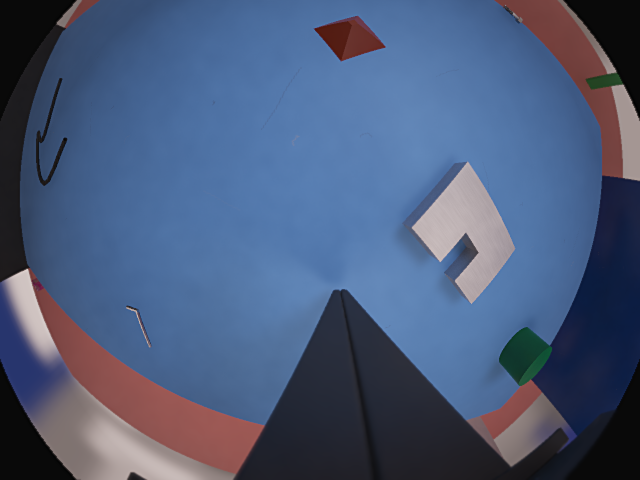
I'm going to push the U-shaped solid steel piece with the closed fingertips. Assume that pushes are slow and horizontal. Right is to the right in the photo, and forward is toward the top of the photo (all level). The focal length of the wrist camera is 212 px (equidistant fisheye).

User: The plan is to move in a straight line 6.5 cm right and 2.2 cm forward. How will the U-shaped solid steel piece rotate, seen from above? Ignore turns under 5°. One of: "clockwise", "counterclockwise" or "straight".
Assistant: straight
